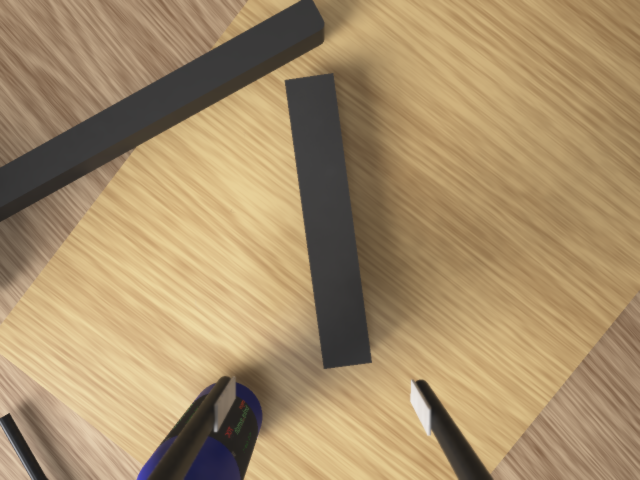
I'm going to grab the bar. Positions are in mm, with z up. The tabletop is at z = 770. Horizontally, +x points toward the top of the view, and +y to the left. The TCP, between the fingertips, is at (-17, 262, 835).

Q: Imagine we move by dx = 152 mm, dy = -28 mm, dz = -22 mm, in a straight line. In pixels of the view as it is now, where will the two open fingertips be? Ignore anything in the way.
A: (307, 33) and (463, 34)

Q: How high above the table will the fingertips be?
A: 43 mm

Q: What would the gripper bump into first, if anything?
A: Nothing

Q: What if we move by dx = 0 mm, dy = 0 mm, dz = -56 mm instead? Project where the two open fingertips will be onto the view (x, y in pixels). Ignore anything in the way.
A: (259, 345) and (387, 347)

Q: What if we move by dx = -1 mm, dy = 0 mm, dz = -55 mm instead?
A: (258, 348) and (387, 350)

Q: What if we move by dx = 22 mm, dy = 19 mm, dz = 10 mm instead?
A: (178, 338) and (366, 341)

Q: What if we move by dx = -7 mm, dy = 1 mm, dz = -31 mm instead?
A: (248, 375) and (393, 378)

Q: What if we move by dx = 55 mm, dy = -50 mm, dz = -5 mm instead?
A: (359, 249) and (531, 251)
